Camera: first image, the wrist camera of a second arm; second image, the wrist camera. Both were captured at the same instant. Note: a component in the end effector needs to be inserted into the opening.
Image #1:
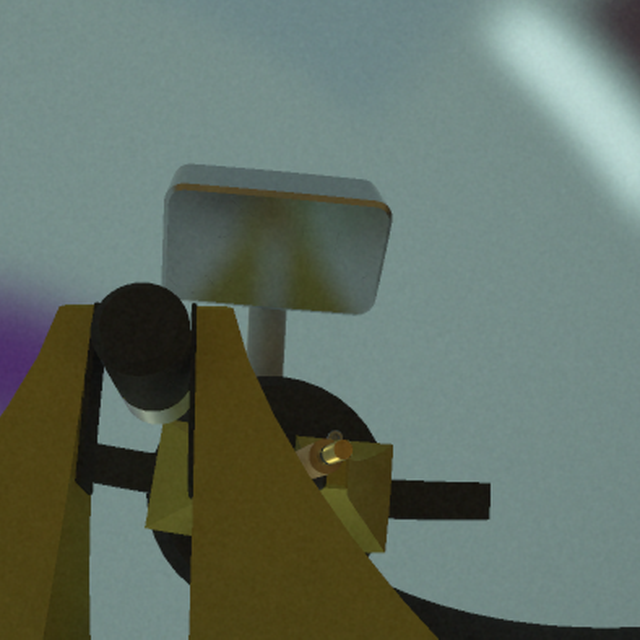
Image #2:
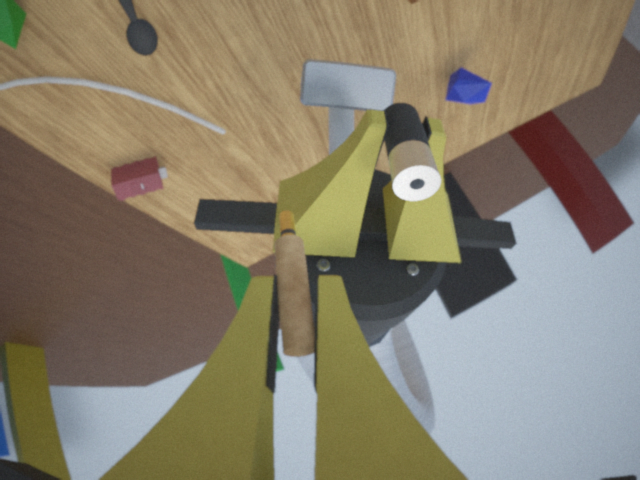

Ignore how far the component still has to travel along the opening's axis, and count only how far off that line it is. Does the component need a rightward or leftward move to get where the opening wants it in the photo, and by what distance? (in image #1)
Leftward, 30 mm

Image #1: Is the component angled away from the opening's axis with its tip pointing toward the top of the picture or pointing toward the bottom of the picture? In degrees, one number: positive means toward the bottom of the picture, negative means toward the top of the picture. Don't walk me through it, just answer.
1

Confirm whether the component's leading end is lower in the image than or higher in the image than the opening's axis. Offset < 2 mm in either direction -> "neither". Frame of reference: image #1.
lower

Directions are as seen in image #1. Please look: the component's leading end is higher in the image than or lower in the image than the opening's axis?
lower

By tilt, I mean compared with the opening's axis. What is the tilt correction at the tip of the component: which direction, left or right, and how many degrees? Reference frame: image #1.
Left, 8°

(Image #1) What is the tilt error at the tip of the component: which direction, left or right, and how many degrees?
Right, 8°
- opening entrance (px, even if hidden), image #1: [158, 389]
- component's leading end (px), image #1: [343, 449]
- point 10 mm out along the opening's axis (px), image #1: [163, 403]
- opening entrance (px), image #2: [417, 184]
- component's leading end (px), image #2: [286, 215]
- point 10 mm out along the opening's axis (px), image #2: [424, 216]
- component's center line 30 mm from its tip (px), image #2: [298, 335]
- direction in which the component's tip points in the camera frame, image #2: [-0.13, -0.80, 0.59]
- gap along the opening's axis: 4 mm
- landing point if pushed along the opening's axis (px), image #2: [287, 201]
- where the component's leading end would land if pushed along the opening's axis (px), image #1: [349, 445]

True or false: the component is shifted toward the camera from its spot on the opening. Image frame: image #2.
False

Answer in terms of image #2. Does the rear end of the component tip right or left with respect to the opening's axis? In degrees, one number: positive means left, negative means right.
-8

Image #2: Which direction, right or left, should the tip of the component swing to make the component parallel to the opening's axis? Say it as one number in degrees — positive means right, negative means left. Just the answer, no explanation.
8
